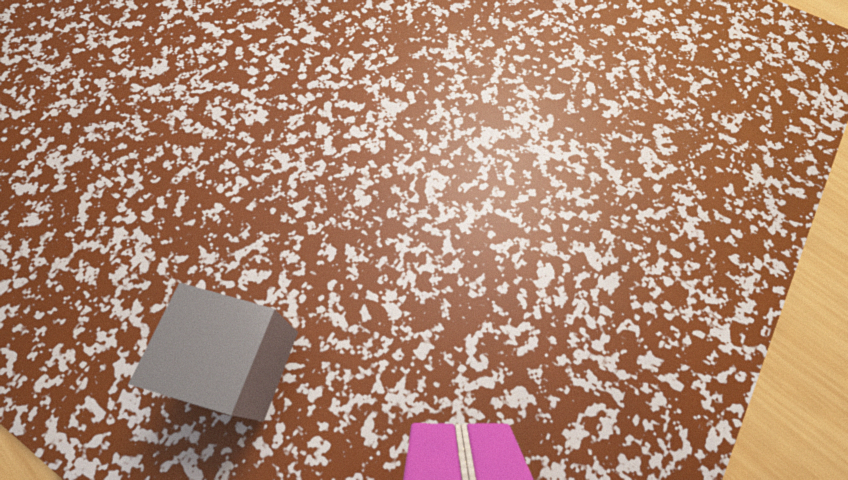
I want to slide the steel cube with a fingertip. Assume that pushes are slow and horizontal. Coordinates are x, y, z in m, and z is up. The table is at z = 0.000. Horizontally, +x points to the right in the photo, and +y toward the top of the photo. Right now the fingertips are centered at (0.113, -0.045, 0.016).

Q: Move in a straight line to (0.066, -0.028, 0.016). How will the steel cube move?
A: It slides along with almost no turn.

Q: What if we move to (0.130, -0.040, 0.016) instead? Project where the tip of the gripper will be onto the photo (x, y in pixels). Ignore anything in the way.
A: (542, 420)

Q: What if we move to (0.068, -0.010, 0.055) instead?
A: (199, 209)
